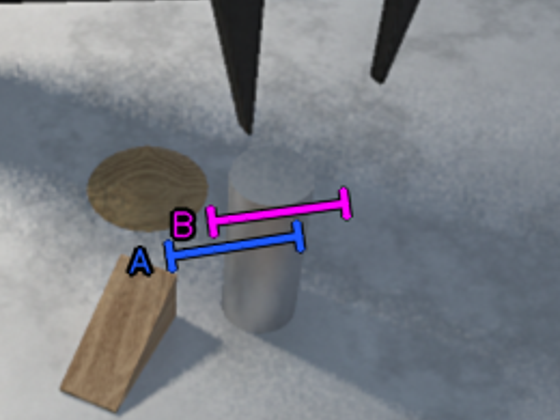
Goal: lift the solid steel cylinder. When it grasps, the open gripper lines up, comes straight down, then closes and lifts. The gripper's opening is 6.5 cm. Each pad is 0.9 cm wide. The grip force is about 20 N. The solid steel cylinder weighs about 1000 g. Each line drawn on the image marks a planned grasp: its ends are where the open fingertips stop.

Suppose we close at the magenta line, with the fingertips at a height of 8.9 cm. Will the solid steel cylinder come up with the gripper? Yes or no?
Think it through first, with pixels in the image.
Open fingertips: (212, 221) and (345, 203)
Way in: clear.
The fingers overlap it by 0.9 cm from their tips.
They meet a corner or a slope.
That's too steep for friction to hold.
Answer: No
